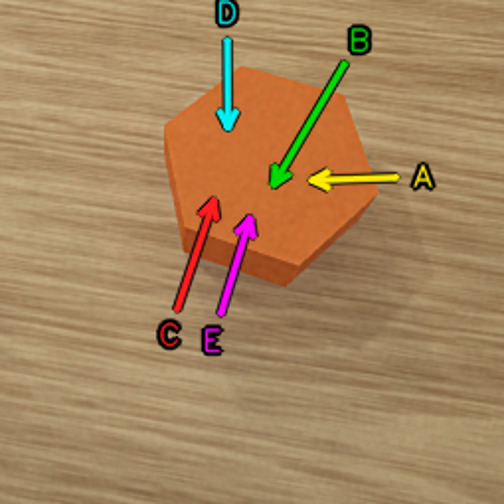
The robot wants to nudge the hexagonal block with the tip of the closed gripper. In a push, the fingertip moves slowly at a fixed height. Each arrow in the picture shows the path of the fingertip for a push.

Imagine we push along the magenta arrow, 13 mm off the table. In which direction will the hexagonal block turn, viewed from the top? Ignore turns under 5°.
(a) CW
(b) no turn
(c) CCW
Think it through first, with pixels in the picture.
The push goes from (220, 313) to (250, 218).
In the picture, it goes mostly up.
The center of mass is at (263, 174).
The push's line passes through the center of mass.
Pushing up, through the center of mass, slides it with almost no turn.
Answer: b
